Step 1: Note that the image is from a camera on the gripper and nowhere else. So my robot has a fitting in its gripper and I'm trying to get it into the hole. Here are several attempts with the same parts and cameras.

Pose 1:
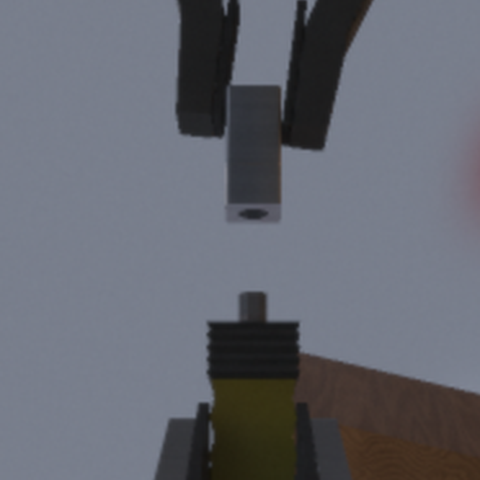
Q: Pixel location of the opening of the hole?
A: x=253, y=214

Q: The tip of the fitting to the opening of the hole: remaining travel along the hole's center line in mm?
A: 16.0 mm

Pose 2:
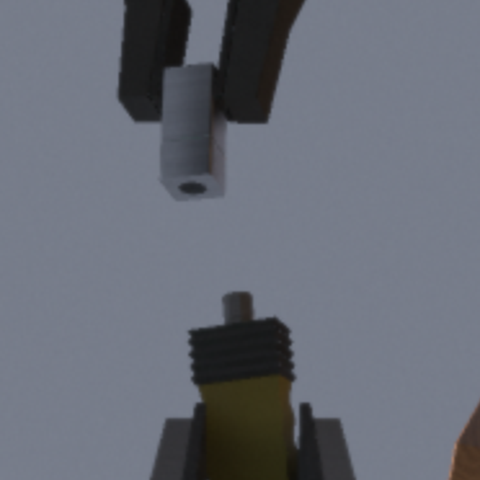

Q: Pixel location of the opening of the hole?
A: x=192, y=188

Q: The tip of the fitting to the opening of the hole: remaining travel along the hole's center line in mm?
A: 22.6 mm

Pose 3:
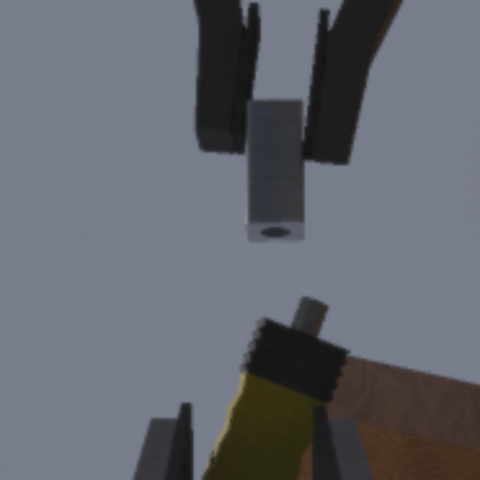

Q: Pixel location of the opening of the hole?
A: x=275, y=232

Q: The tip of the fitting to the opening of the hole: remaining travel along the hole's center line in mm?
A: 12.8 mm
